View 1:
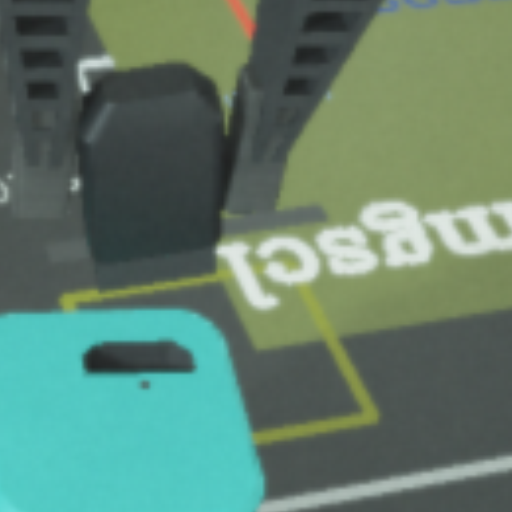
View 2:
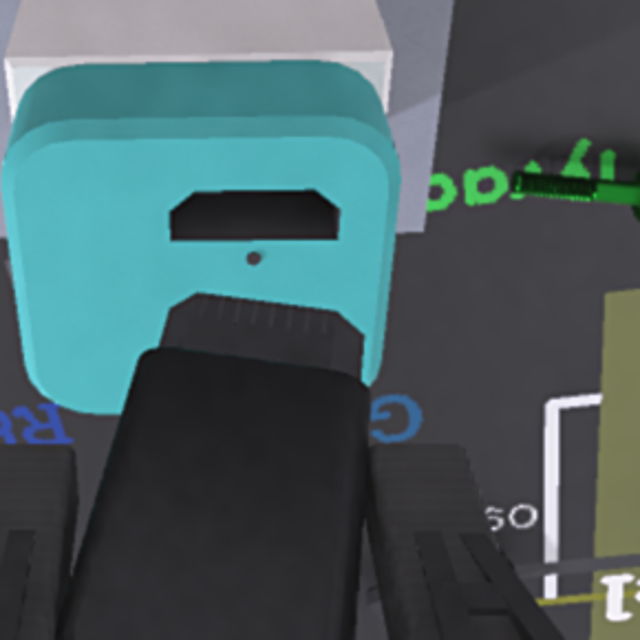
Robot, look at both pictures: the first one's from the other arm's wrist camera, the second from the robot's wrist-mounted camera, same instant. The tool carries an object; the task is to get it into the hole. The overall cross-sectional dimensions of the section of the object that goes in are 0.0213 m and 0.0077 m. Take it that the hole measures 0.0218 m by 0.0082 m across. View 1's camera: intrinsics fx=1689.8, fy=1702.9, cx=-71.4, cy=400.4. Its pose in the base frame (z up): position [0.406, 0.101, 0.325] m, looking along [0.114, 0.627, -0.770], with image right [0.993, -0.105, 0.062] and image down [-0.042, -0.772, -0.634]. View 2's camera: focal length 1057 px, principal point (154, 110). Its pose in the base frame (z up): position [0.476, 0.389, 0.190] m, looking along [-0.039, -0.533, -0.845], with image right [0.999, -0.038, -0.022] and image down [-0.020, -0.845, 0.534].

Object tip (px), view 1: (154, 268)
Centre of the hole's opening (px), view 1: (137, 357)
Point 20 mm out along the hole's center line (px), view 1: (155, 285)
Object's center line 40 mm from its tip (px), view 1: (148, 110)
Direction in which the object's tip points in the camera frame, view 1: [0.13, 0.58, 0.81]
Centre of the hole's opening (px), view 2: (254, 215)
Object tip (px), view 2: (265, 324)
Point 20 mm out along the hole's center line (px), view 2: (264, 326)
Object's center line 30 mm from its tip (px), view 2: (218, 577)
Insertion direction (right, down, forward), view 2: [0.02, -0.53, 0.85]
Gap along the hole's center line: 22.0 mm
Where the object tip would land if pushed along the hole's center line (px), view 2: (253, 202)
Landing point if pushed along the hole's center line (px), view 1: (135, 348)
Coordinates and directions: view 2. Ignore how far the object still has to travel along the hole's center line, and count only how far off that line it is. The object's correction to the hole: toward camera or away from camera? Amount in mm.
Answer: Away from camera, 2.2 mm.
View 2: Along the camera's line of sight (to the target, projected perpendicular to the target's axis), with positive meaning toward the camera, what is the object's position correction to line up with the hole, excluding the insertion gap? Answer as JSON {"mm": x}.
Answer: {"mm": -2.2}
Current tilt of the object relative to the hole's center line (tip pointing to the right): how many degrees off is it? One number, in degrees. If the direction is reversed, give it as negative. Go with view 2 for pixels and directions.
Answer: 11.6
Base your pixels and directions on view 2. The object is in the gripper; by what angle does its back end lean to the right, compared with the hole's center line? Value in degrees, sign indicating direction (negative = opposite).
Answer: -11.6
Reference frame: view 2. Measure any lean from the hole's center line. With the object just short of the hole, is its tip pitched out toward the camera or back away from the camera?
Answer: Out toward the camera
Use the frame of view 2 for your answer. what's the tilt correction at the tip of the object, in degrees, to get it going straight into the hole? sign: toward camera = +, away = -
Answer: -1.7°
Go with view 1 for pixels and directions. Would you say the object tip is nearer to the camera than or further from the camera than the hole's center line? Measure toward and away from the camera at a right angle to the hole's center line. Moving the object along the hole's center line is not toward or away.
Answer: Further
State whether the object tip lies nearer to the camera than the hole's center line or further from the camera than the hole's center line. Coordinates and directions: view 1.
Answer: Further
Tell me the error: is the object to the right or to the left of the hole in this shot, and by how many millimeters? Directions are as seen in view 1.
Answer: To the left, 0.9 millimeters
